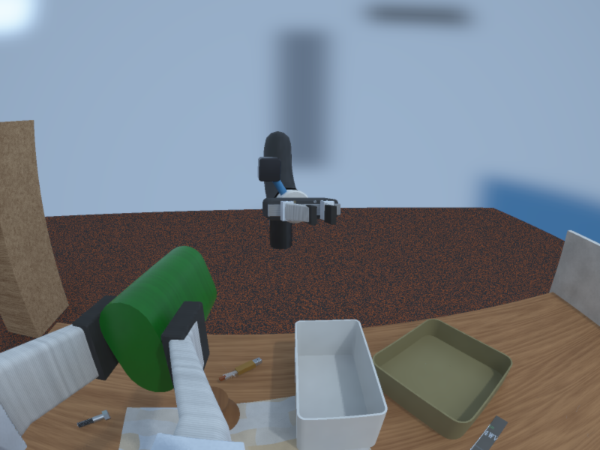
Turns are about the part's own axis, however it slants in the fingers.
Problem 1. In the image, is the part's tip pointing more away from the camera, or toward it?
away
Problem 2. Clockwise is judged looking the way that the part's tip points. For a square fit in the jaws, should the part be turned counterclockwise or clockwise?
clockwise
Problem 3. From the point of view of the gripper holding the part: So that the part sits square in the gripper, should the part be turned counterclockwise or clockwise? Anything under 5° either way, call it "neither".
clockwise
